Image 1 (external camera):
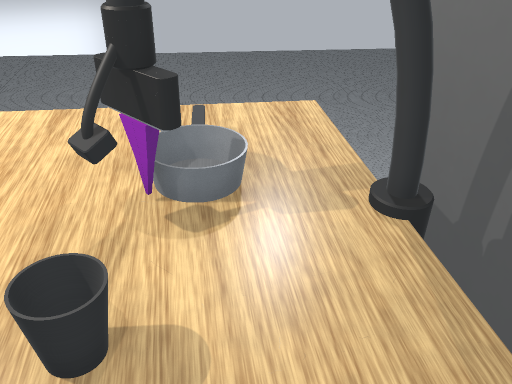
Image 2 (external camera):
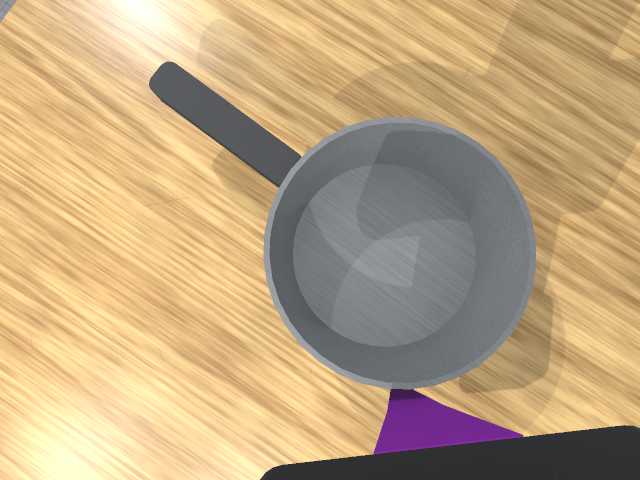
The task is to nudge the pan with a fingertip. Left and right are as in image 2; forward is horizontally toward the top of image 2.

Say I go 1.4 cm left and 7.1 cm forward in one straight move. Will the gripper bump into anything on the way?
Yes
